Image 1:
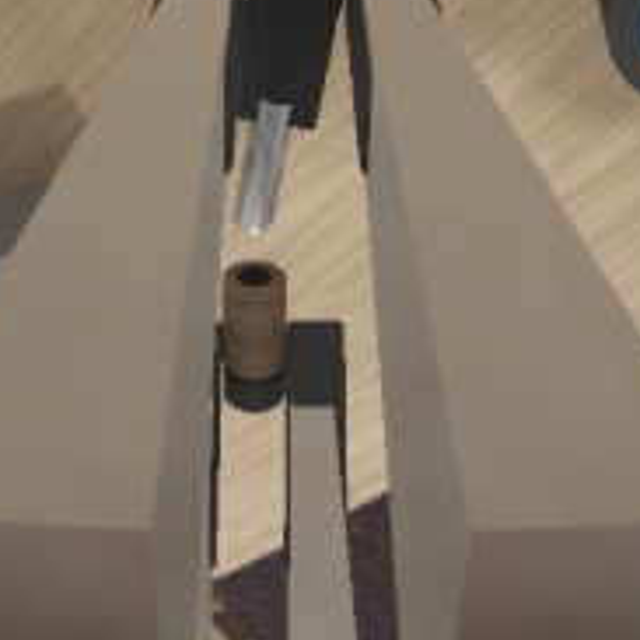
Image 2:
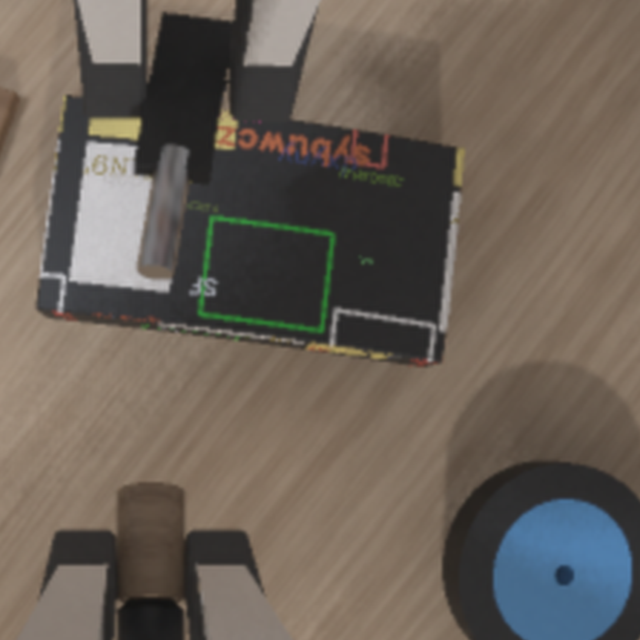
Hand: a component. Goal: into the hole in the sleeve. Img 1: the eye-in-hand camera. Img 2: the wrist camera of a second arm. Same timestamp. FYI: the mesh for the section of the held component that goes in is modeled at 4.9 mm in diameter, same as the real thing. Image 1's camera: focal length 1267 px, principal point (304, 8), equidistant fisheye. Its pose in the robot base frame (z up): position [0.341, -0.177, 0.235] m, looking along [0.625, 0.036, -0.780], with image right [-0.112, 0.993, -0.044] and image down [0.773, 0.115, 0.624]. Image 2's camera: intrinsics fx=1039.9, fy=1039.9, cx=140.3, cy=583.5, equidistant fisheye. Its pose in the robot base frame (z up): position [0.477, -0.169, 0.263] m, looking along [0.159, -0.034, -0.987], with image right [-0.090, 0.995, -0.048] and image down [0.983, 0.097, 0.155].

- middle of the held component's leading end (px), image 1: (252, 221)
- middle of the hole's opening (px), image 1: (253, 276)
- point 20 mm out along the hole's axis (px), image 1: (254, 158)
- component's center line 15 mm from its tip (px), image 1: (272, 115)
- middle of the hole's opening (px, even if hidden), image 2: (150, 489)
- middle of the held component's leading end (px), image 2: (154, 272)
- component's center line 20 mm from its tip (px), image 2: (177, 141)
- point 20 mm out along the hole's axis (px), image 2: (150, 355)
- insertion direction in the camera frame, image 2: [0.00, 0.99, -0.13]
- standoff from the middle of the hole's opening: 0.0234 m
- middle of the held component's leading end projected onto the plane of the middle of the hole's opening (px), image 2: (155, 449)
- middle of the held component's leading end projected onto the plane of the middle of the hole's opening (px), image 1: (252, 369)
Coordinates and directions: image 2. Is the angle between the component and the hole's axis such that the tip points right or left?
left
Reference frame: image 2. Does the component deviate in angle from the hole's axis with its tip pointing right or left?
left
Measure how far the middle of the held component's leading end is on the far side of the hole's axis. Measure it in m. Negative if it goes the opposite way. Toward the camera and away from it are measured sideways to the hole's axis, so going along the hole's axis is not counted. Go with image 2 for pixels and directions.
-0.0220
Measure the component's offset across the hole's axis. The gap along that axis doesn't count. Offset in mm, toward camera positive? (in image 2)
22.0 mm
